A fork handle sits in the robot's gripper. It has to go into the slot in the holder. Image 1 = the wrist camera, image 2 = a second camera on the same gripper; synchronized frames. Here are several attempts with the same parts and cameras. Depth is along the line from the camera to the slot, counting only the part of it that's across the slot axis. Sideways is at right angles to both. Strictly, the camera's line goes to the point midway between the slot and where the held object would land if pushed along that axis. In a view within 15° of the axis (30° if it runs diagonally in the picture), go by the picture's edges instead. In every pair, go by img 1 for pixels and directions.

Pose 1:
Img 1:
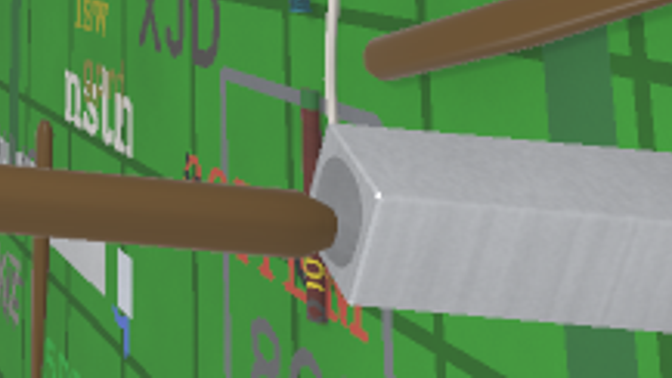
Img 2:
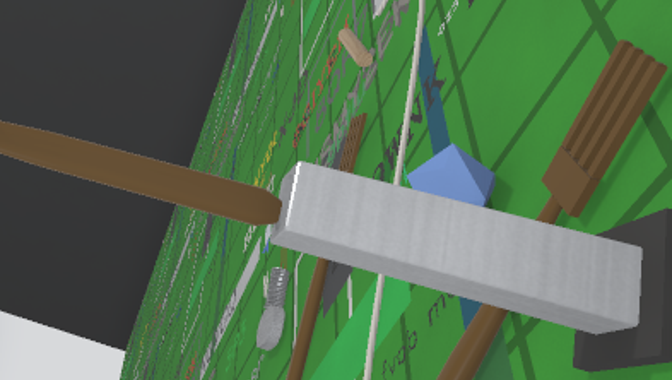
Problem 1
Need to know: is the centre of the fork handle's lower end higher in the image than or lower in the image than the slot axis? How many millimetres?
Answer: 1.9 mm lower
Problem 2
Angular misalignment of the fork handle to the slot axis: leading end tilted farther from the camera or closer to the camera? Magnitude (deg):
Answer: 0°
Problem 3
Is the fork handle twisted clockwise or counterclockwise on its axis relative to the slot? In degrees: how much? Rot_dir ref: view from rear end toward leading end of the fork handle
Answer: 4° clockwise
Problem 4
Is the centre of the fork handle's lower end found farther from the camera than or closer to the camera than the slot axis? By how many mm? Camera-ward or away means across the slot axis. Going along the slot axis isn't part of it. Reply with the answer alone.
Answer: 1.7 mm farther

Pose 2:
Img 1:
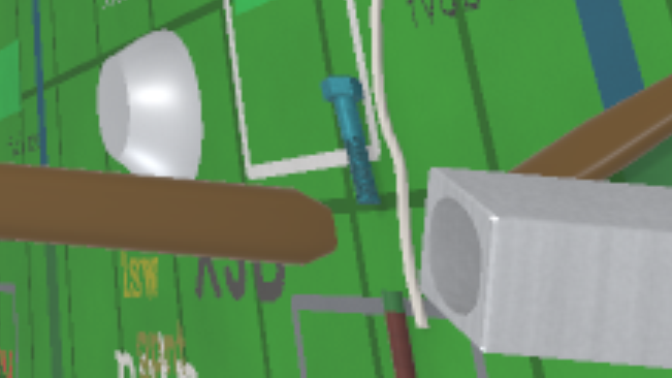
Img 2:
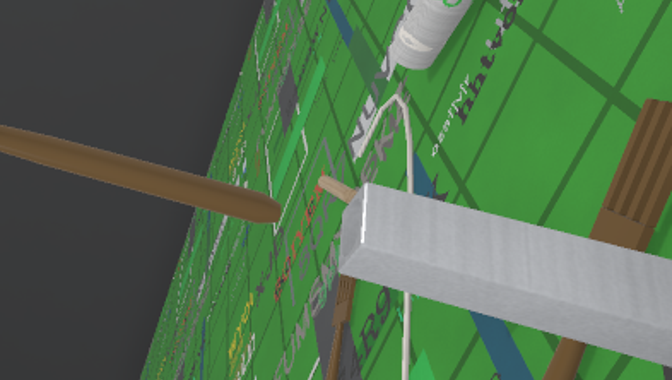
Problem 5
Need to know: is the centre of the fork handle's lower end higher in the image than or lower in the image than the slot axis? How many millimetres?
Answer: 1.7 mm higher
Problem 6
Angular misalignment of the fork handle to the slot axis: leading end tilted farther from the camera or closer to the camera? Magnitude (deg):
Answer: 0°
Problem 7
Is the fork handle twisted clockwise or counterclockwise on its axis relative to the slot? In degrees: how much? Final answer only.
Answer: 29° counterclockwise
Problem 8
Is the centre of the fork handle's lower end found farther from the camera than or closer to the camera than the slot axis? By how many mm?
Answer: 2.2 mm farther

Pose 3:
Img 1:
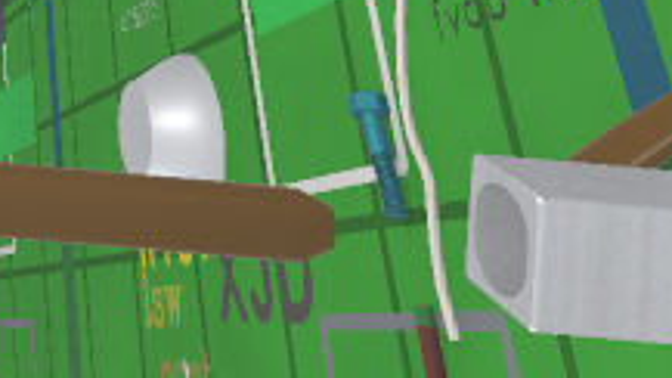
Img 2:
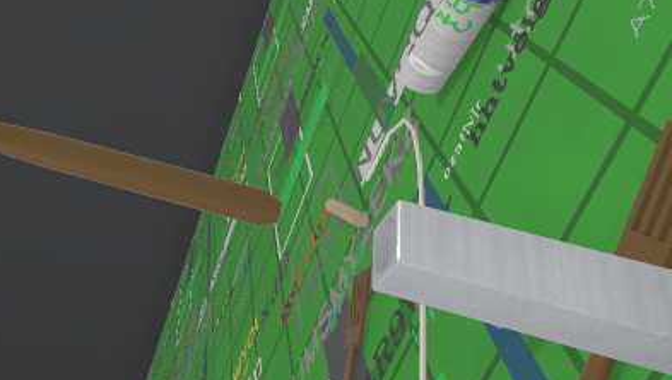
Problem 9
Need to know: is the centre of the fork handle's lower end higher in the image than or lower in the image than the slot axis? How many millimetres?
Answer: 0.4 mm lower
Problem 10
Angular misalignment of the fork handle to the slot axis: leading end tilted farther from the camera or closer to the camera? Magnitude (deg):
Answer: 0°
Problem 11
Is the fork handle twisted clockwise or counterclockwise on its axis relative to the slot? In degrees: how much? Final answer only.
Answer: 0°
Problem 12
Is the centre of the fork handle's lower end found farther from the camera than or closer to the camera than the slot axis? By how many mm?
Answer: 1.1 mm closer

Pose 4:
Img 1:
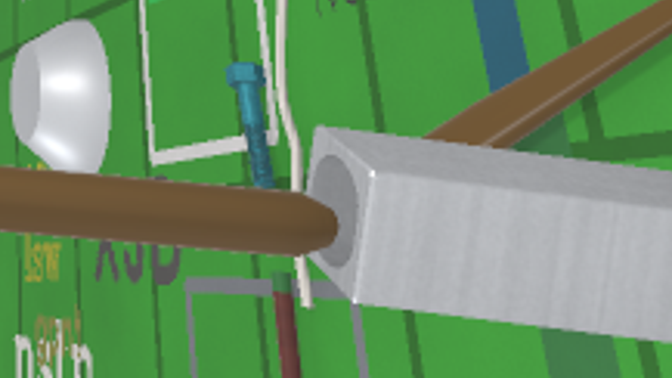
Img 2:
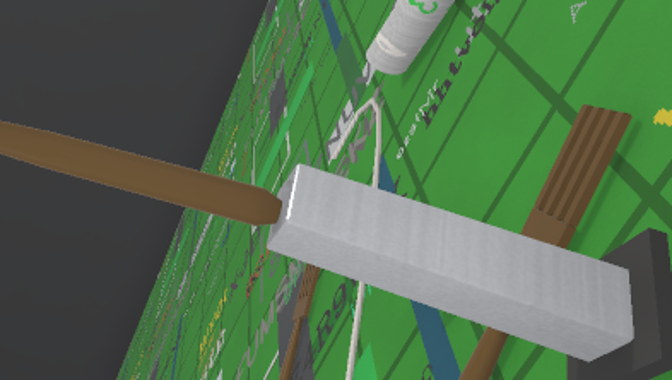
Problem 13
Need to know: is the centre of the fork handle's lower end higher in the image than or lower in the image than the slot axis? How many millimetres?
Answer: 2.0 mm lower
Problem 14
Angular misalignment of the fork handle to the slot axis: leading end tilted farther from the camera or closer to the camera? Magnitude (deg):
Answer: 3° closer
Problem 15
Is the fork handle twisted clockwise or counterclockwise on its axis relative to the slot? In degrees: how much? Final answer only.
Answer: 30° clockwise
